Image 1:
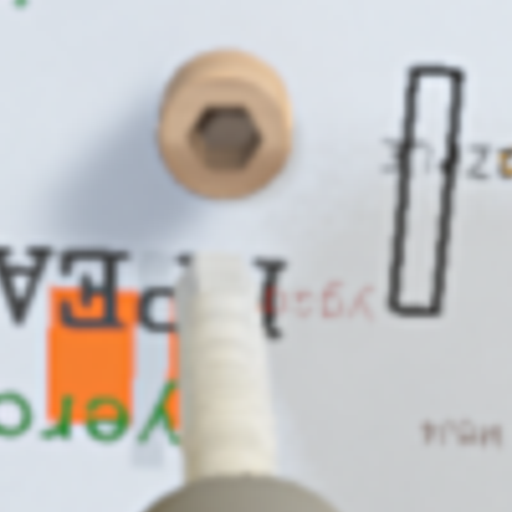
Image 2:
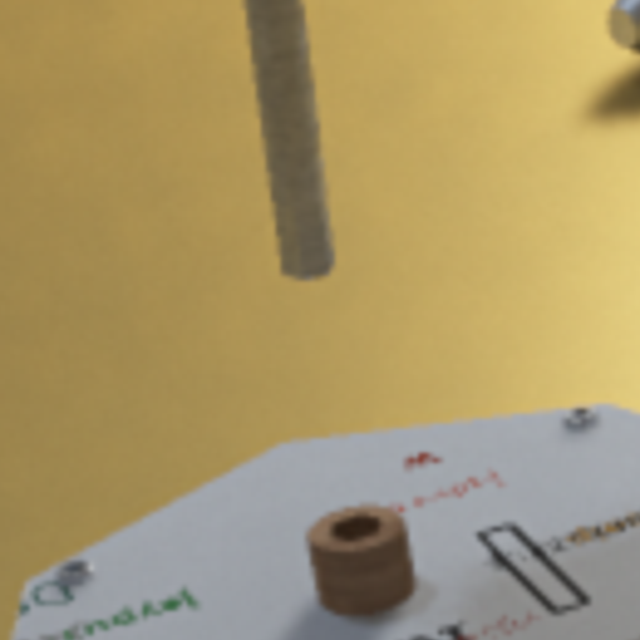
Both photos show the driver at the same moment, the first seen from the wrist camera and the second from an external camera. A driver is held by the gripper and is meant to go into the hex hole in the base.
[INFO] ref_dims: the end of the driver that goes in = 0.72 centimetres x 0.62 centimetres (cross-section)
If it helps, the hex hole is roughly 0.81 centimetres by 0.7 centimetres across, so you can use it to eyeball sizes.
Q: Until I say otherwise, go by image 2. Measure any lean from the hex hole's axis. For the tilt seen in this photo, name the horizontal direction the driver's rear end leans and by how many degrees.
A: Right, 3°

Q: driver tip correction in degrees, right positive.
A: 3

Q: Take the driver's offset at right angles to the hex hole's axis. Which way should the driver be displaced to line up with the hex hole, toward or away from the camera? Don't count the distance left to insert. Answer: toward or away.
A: away

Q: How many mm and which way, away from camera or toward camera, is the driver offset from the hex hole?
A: 1.9 mm toward the camera.

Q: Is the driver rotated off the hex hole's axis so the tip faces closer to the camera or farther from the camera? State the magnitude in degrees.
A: 1° farther

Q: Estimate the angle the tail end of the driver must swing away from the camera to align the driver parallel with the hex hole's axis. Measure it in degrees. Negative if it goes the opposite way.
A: 1
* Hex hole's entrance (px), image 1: (224, 138)
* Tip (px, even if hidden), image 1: (215, 283)
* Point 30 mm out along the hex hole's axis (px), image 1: (222, 236)
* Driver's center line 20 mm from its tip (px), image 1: (222, 378)
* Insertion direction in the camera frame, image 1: [0.02, -0.53, 0.85]
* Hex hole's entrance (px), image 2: (355, 527)
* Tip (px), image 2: (309, 271)
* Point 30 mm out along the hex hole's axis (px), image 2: (317, 318)
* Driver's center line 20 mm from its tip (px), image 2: (288, 116)
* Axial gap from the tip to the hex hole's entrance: 37.1 mm
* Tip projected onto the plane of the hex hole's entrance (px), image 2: (357, 534)
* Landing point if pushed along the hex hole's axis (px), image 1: (219, 155)

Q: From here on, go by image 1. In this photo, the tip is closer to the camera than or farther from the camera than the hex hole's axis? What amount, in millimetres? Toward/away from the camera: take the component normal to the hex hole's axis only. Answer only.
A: 1.8 mm farther

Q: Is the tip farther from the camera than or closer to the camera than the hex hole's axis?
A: Farther
